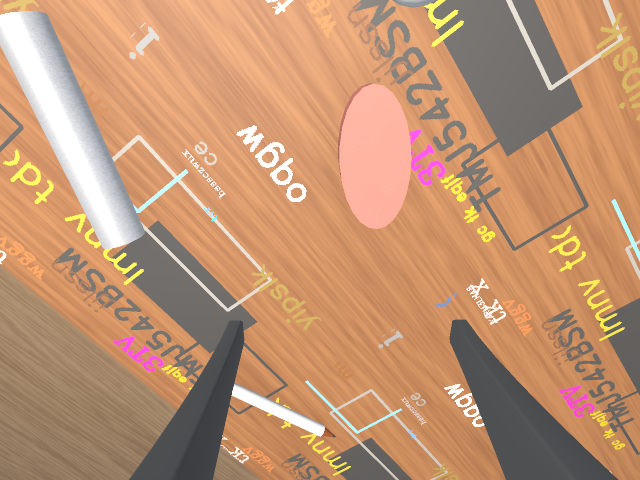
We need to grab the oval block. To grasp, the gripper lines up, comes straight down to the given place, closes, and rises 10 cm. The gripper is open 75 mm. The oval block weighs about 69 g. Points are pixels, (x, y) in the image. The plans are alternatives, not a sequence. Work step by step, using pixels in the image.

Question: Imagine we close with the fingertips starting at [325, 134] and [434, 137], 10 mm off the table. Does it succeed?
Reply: Way in: clear.
The fingers overlap it by 11 mm from their tips.
Width at the pads: 46 mm
Once gripped, the pads press on it head-on.
Weight: about 69 g
Center of mass: [373, 158], 15 mm horizontally from the middle of where it's gripped
The pads can hold that.
Answer: Yes.

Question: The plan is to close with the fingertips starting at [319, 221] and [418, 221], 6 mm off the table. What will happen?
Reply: Way in: clear.
The fingers overlap it by 15 mm from their tips.
They meet a corner or a slope.
That's too steep for friction to hold.
Answer: It slips out as the fingers close.
